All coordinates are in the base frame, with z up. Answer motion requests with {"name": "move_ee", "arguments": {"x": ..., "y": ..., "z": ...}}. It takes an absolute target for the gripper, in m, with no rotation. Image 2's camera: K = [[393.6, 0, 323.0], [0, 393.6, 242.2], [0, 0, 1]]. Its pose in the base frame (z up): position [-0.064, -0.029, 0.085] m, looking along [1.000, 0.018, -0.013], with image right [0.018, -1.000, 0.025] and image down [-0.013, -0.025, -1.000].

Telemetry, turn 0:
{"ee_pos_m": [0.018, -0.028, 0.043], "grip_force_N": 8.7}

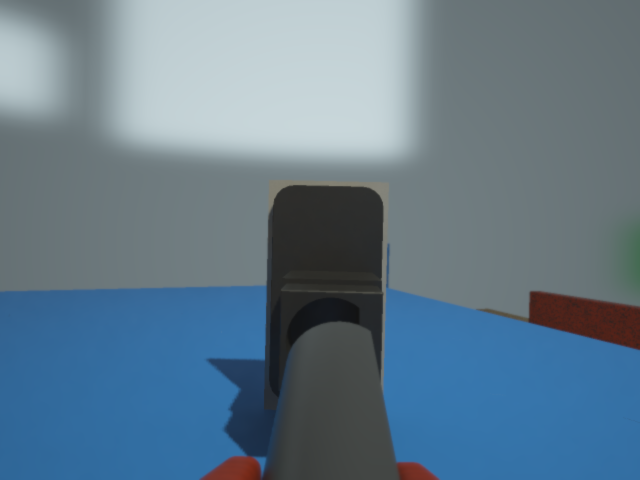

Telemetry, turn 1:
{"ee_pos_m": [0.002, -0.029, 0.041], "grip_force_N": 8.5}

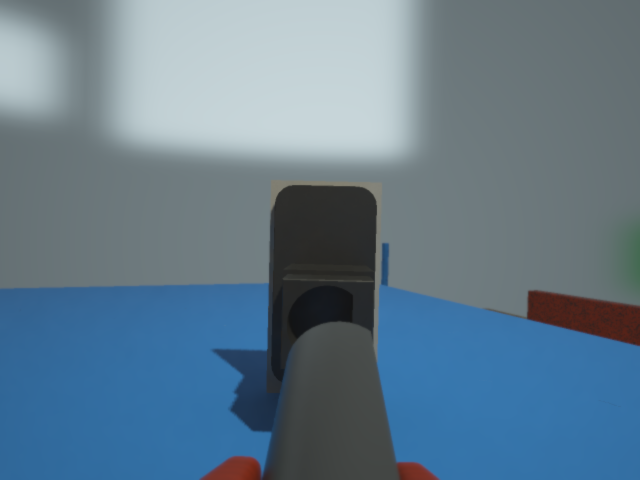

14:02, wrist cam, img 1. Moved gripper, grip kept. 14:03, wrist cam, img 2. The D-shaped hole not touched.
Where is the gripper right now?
[0.002, -0.029, 0.041]
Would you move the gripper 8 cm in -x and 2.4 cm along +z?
{"name": "move_ee", "arguments": {"x": -0.078, "y": -0.029, "z": 0.065}}
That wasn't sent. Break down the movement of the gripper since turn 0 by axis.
[-0.016, -0.001, -0.002]
